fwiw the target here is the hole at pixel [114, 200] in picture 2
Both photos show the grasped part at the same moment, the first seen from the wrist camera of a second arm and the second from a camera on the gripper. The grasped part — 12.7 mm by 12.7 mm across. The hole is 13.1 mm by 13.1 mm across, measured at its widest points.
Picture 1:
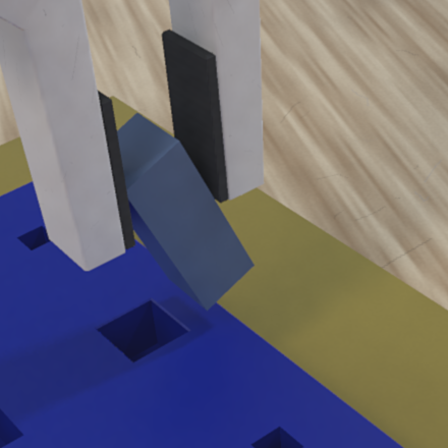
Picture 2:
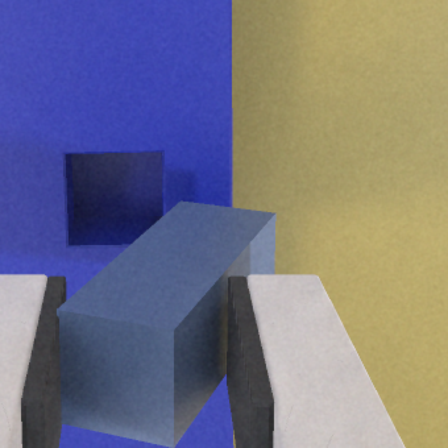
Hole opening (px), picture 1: [142, 329]
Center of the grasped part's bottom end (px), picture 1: [211, 272]
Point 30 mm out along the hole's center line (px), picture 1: [120, 203]
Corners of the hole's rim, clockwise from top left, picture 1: [96, 327], [150, 298], [188, 330], [133, 361]
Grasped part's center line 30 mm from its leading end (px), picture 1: [146, 174]
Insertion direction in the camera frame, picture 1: [0.09, 0.76, 0.65]
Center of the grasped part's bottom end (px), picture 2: [226, 253]
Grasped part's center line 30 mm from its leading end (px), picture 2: [138, 352]
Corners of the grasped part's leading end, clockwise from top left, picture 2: [180, 200], [275, 213], [273, 307], [180, 292]
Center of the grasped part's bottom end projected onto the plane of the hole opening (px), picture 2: [222, 230]
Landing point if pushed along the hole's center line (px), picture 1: [215, 307]
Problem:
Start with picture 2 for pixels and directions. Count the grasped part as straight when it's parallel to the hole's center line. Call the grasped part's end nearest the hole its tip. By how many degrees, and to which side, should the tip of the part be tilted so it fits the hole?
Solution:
22° to the left
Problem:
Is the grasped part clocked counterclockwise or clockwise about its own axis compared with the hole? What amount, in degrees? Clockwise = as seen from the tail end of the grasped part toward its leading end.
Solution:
Clockwise, 1°
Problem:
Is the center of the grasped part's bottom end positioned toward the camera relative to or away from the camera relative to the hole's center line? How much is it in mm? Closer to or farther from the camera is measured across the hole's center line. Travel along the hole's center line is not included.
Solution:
Away, 5.2 mm
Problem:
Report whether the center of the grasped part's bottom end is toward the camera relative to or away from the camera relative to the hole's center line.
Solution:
Away
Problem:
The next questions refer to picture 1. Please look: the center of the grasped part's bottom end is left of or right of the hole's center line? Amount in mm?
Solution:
Right, 14.8 mm
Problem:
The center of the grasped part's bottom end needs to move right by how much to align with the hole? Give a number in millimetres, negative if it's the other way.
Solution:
-14.8
